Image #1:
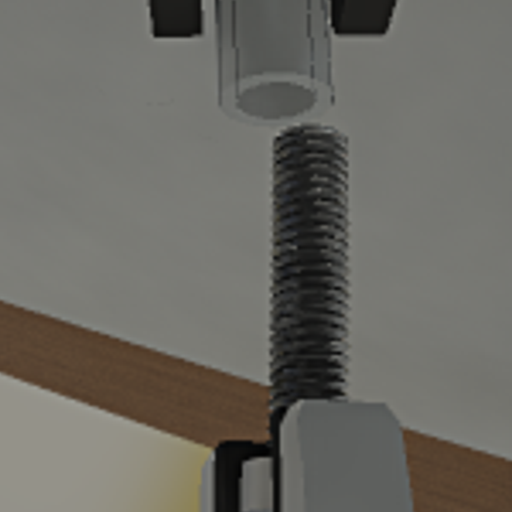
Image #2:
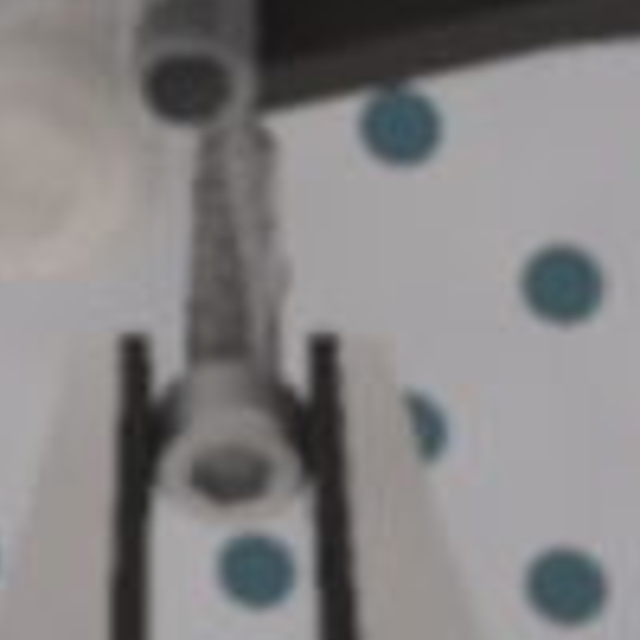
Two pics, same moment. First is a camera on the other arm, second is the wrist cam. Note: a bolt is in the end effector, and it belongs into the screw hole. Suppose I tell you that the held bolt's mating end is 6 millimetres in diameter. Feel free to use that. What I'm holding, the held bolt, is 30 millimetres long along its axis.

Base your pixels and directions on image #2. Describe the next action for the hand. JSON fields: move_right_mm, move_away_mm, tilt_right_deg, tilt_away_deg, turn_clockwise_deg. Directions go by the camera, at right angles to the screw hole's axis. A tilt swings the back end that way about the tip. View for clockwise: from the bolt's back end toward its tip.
{"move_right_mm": -3.5, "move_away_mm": -1.2, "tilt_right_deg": 1, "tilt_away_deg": 2, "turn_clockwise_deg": 0}
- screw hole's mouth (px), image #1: (275, 101)
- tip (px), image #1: (309, 140)
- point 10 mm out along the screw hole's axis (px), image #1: (280, 214)
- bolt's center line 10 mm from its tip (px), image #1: (309, 261)
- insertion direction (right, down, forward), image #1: [0.00, -0.94, 0.35]
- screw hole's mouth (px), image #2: (187, 89)
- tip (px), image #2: (237, 149)
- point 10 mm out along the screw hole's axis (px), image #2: (185, 185)
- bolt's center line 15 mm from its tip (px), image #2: (234, 300)
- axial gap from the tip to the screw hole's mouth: 5.0 mm
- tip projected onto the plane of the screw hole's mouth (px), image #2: (236, 103)
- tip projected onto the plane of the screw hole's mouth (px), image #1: (306, 84)
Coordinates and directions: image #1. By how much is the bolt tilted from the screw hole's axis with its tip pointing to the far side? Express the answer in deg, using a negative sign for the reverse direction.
0
